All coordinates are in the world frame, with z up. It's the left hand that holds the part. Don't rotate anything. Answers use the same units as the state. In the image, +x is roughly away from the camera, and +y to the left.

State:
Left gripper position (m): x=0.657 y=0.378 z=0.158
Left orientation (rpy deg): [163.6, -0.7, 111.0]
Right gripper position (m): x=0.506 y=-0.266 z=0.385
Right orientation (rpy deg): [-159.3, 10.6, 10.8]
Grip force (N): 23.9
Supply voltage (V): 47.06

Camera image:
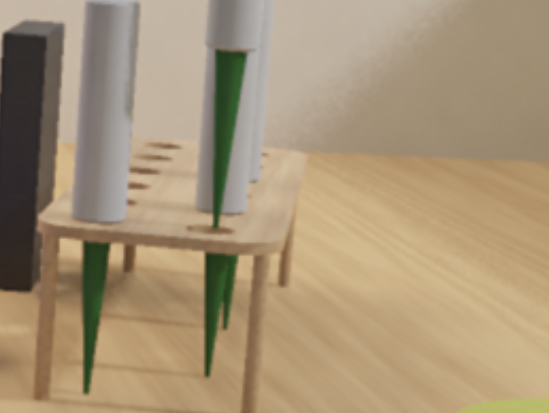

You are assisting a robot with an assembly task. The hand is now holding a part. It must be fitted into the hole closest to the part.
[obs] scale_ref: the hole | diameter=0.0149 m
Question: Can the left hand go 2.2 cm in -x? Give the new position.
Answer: x=0.635 y=0.378 z=0.158
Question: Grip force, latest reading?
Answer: 23.9 N
